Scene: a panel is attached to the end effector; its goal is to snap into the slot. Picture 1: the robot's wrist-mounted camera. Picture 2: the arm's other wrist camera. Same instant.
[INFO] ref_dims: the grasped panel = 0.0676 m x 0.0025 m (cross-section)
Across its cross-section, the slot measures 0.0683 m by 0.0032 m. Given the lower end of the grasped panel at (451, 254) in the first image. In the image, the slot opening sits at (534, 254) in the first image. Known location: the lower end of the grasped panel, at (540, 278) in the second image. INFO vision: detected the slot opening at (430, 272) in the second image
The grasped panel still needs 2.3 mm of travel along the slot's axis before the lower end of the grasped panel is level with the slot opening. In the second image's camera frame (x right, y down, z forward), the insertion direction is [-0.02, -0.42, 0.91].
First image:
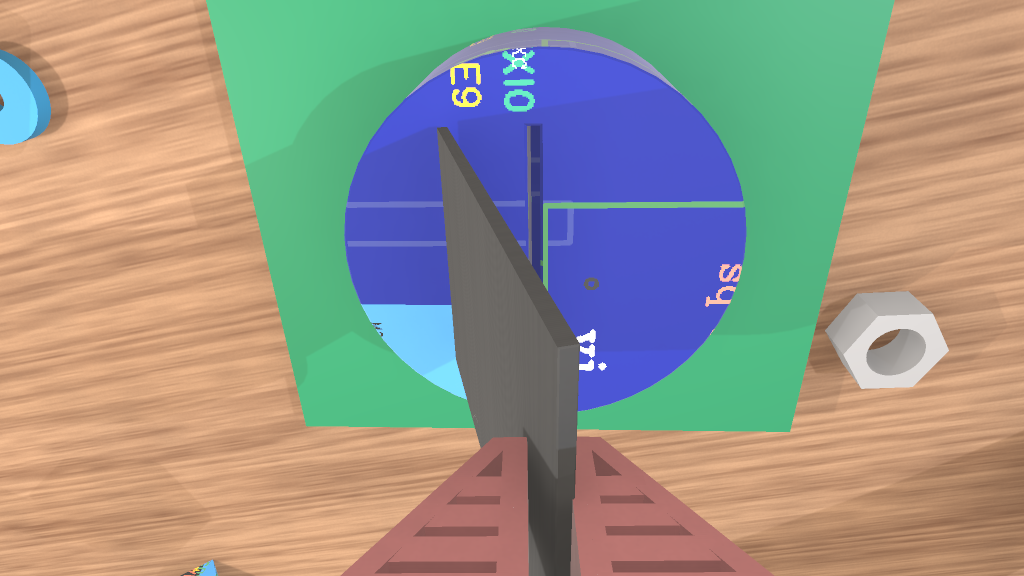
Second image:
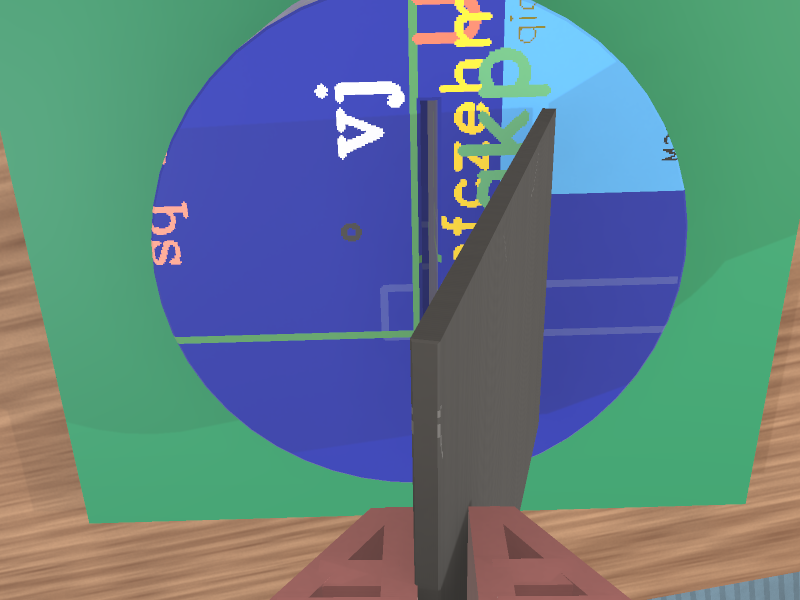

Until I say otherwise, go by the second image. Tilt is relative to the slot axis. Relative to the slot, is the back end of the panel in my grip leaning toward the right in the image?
No
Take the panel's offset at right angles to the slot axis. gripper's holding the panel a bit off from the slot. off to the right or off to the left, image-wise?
to the right
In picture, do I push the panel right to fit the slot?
No
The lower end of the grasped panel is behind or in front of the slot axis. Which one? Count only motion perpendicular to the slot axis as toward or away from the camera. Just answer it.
Behind
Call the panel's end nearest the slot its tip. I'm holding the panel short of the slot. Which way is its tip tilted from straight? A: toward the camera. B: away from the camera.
B
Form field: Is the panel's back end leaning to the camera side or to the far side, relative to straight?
The back end leans 5° to the camera side.
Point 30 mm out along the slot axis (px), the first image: (532, 310)
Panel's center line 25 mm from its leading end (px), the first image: (468, 298)
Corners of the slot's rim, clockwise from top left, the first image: (526, 126), (539, 126), (540, 359), (530, 359)
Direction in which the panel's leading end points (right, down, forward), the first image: [-0.23, -0.46, 0.86]
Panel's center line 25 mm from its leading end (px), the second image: (524, 332)
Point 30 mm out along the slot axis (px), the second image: (439, 339)
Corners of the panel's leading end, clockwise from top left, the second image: (542, 110), (556, 110), (538, 421), (527, 420)
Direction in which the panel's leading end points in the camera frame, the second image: [0.26, -0.40, 0.88]
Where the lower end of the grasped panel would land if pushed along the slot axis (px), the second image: (538, 274)
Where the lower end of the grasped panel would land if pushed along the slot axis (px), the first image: (452, 250)
